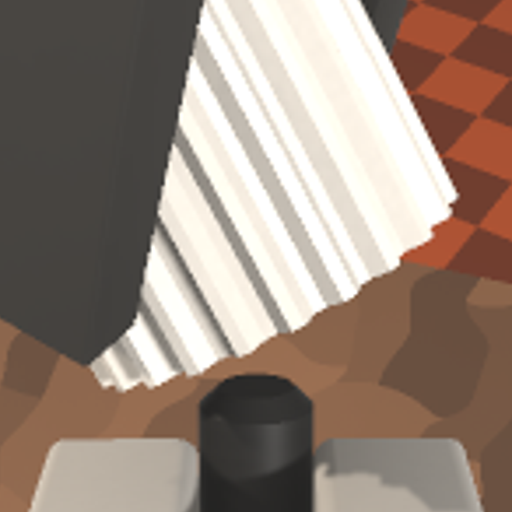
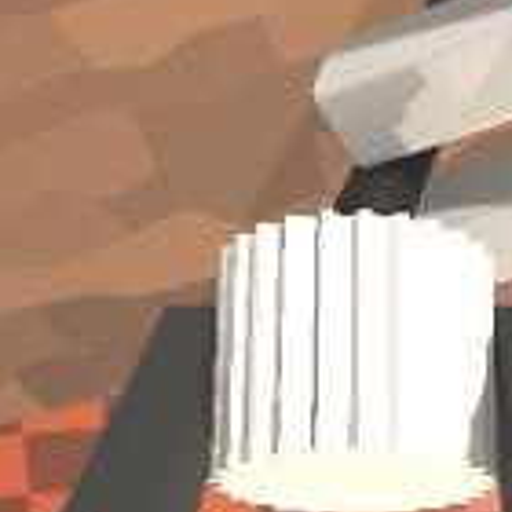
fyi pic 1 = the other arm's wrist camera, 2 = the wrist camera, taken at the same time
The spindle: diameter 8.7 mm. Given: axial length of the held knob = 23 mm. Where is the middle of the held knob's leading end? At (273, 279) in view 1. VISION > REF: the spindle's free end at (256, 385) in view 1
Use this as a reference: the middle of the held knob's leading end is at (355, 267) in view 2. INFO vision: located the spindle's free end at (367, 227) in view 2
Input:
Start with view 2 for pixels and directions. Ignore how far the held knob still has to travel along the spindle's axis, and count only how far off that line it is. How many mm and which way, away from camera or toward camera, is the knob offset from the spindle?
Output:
2 mm toward the camera.

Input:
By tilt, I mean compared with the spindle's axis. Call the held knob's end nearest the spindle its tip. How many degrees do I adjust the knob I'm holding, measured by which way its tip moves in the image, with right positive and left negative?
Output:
20°

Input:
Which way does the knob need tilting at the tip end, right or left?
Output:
Right

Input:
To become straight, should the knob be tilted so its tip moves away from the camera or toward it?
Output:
It should be tilted so its tip moves away from the camera.

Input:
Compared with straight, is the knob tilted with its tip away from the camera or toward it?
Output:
It's tilted with its tip toward the camera.

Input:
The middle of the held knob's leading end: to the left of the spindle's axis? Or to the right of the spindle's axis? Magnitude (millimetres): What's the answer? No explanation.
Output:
1 mm right

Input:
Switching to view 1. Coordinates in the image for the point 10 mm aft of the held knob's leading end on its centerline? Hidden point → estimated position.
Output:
(207, 156)

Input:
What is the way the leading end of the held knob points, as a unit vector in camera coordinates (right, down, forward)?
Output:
[0.46, 0.83, 0.32]

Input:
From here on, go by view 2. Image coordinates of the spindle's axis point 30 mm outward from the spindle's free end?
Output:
(282, 429)

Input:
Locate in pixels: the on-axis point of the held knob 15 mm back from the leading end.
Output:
(354, 404)

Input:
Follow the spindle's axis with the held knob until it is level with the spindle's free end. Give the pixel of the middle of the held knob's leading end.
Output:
(378, 214)

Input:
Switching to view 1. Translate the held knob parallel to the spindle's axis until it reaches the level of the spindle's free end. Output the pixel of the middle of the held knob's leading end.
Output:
(273, 395)
